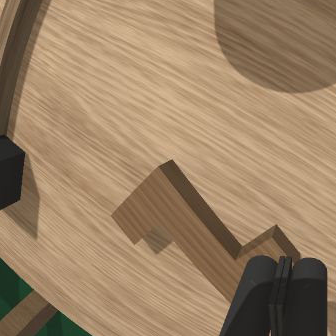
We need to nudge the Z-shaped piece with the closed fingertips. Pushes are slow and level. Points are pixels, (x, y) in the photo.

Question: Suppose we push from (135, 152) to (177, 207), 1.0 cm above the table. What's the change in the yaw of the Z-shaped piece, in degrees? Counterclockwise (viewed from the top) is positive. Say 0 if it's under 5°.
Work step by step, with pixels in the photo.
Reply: In the photo, it goes mostly down.
The center of mass is at (201, 235).
The push's line passes through the center of mass.
Pushing down, through the center of mass, slides it with almost no turn.
Answer: 0
